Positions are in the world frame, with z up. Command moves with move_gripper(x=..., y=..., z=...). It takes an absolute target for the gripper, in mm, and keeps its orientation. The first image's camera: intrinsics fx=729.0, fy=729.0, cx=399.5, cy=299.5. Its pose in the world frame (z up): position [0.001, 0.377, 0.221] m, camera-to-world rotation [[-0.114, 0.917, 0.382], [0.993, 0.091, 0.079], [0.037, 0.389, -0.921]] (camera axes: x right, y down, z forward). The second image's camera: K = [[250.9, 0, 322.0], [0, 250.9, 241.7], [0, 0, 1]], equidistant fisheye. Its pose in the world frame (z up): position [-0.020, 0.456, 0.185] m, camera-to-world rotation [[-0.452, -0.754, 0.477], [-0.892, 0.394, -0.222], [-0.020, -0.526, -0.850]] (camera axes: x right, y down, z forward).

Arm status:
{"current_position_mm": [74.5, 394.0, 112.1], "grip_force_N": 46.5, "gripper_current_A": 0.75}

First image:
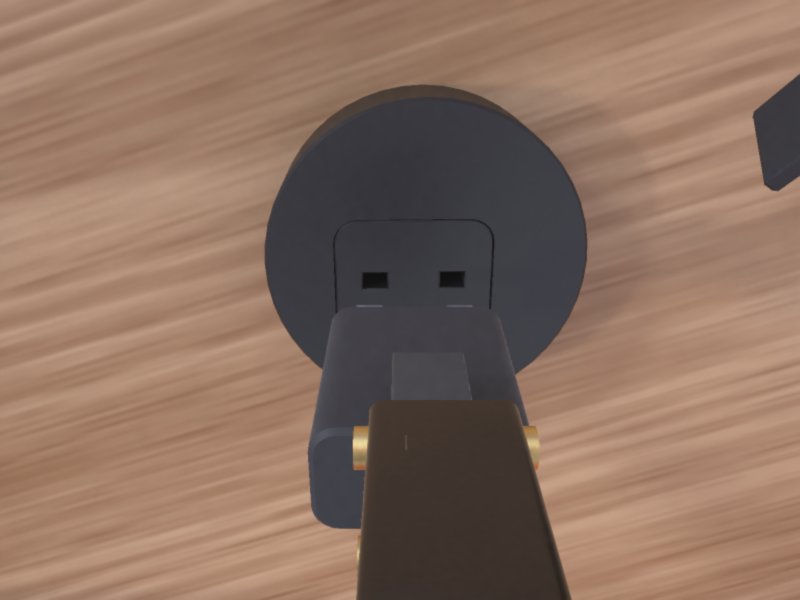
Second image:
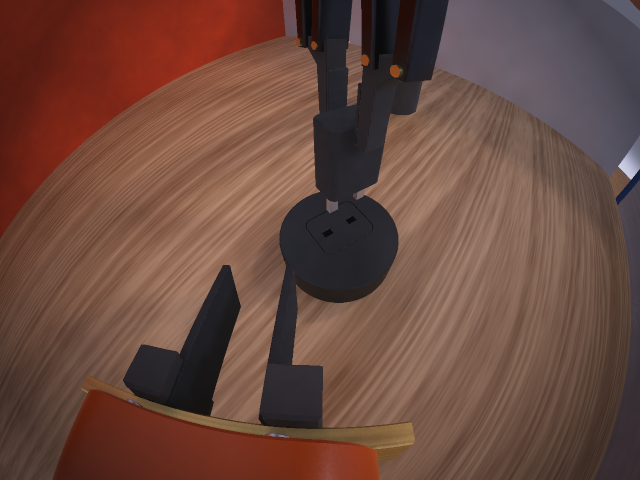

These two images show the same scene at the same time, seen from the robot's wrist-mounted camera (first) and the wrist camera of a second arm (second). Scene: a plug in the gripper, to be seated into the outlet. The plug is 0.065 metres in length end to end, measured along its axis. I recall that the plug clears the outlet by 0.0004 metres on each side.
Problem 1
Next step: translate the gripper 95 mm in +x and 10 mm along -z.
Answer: move_gripper(x=169.5, y=394.0, z=102.1)

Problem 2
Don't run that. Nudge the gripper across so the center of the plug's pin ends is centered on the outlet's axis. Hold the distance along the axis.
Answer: move_gripper(x=77.3, y=395.8, z=112.1)
